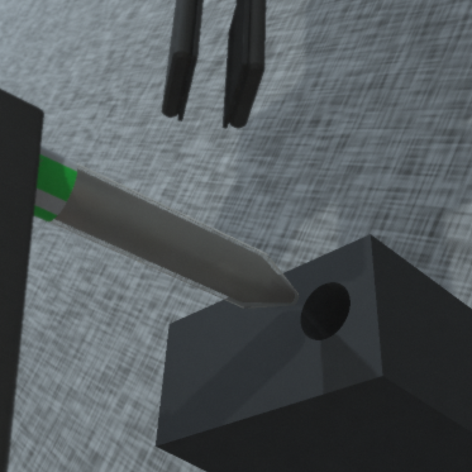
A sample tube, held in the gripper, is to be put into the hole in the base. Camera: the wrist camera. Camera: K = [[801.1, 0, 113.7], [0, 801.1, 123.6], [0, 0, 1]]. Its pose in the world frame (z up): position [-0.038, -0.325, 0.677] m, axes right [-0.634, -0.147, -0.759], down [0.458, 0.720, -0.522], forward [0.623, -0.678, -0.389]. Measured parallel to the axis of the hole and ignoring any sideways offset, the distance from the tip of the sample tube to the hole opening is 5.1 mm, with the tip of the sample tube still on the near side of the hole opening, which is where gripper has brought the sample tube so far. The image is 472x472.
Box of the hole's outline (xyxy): [300, 282, 350, 340]
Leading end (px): (294, 298)
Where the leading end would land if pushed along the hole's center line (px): (312, 310)
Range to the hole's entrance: 16.0 cm
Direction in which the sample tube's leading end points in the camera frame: [0.84, 0.43, 0.33]
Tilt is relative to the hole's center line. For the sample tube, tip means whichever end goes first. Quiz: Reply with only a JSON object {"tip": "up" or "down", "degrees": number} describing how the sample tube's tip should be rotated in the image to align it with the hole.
{"tip": "down", "degrees": 7}
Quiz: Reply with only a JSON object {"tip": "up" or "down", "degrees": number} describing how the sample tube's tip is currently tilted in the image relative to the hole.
{"tip": "up", "degrees": 7}
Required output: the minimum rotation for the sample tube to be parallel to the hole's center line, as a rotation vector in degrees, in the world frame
[2, -8, 0]
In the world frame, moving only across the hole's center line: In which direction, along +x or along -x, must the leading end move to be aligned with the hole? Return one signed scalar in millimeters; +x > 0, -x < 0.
-3.0
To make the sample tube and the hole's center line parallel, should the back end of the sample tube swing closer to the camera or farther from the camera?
Closer
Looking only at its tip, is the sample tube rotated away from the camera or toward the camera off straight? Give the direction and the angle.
Toward the camera, 4°
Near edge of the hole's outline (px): (344, 323)
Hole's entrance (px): (324, 310)
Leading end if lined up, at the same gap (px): (306, 298)
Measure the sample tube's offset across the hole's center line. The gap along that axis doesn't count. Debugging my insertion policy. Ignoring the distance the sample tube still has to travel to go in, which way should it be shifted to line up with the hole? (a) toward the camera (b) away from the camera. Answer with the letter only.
a
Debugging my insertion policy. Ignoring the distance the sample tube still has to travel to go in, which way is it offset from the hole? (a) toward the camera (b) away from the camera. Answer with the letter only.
b
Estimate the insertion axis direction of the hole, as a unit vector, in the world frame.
[0.00, 0.00, -1.00]
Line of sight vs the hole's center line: 48°
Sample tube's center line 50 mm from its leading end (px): (65, 193)
